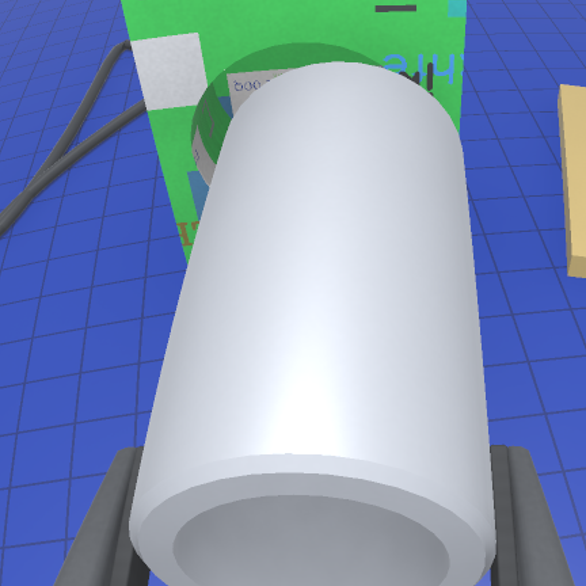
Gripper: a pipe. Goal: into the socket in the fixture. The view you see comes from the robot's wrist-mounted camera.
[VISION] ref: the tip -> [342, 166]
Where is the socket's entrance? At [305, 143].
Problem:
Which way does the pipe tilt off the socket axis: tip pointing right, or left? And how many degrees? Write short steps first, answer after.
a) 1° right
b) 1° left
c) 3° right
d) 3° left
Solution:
Tip at [342, 166]
50 mm back along its center line: [320, 415]
If it were straight, that would be at [340, 417]
The difference has a component of 19.6 px left
At about 8.5 px/mm, that's 19.6 / 8.5 = 2.3 mm
Its rear end leans asin(2.3 / 50) = 3° that way, so its tip points right
Final answer: c

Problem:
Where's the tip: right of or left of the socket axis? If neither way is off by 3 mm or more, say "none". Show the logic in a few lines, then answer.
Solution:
Tip at [342, 166], socket at [305, 143]
Gap along the axis ≈ 7.3 mm
Pushed straight in, it lands at [342, 141]
Its miss has a component of 36.6 px right
Scale that way ≈ 5.99 px/mm
Offset = 36.6 / 5.99 = 6.1 mm
Final answer: Right

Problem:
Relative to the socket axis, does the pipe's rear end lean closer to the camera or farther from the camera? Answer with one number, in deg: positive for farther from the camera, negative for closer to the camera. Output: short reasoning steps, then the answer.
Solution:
Tip at [342, 166]
50 mm back along its center line: [320, 415]
If it were straight, that would be at [340, 417]
The difference has a component of 1.4 px closer to the camera
At about 5.0 px/mm, that's 1.4 / 5.0 = 0.3 mm
Its rear end leans asin(0.3 / 50) = 0° that way
Final answer: 0

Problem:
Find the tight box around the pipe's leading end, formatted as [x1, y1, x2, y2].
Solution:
[222, 62, 462, 254]

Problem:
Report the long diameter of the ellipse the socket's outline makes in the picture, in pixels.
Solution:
231 px

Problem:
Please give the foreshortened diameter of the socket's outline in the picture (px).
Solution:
186 px
